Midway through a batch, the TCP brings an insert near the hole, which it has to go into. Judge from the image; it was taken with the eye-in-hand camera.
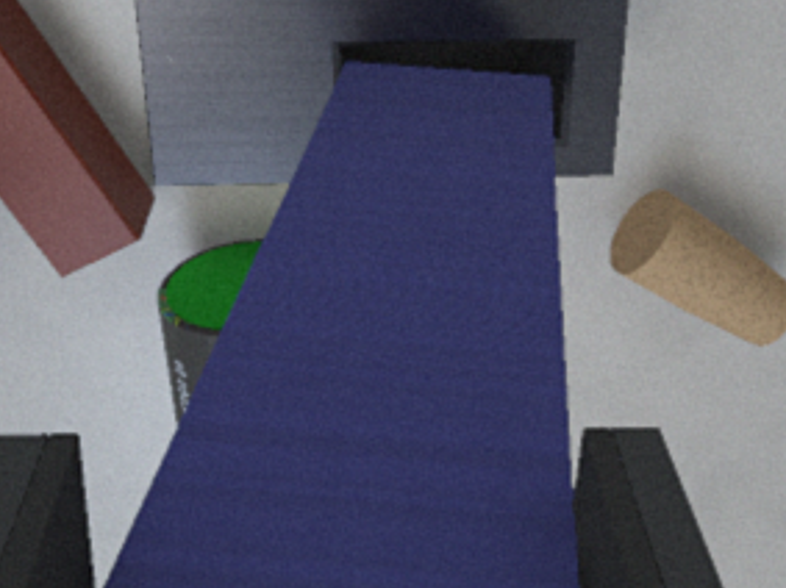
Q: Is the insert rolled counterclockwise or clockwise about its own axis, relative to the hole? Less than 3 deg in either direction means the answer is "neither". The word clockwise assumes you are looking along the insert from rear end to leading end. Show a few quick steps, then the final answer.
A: Across its leading end, its midline runs from (355, 95) to (537, 109)
Matched to the hole, that would run from (355, 99) to (538, 106)
So it's rolled about 2° clockwise
Answer: neither
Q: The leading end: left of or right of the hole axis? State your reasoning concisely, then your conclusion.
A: Leading end at (446, 102), hole at (453, 95)
Gap along the axis ≈ 2.2 mm
Pushed straight in, it lands at (444, 97)
Its miss has a component of 9.0 px left
Scale that way ≈ 6.98 px/mm
Offset = 9.0 / 6.98 = 1.3 mm
Answer: Left
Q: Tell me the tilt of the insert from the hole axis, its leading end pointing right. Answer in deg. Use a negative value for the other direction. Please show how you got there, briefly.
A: Leading end at (446, 102)
50 mm back along its center line: (410, 291)
If it were straight, that would be at (488, 297)
The difference has a component of 74.1 px left
At about 10.13 px/mm, that's 74.1 / 10.13 = 7.3 mm
Its rear end leans asin(7.3 / 50) = 8° that way, so its leading end points right
Answer: 8
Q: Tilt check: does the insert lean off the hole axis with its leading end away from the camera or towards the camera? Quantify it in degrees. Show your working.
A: Leading end at (446, 102)
50 mm back along its center line: (410, 291)
If it were straight, that would be at (488, 297)
The difference has a component of 19.7 px towards the camera
At about 8.57 px/mm, that's 19.7 / 8.57 = 2.3 mm
Its rear end leans asin(2.3 / 50) = 3° that way, so its leading end points away from the camera
Answer: Away, 3 deg
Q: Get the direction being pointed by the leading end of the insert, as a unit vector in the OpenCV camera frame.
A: [0.07, -0.40, 0.92]
